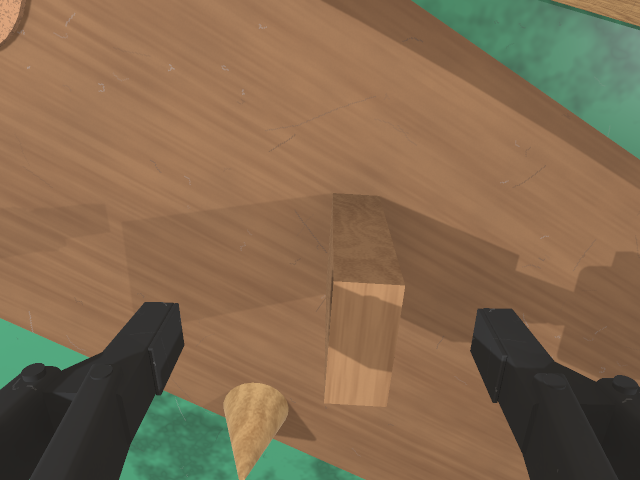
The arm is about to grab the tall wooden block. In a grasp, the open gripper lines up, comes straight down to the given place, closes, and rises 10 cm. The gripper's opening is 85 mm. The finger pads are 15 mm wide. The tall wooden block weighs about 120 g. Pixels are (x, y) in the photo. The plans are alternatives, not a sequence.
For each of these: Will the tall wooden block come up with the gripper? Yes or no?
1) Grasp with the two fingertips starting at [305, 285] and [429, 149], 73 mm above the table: No
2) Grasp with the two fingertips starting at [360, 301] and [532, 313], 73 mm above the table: No
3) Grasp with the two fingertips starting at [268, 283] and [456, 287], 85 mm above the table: Yes
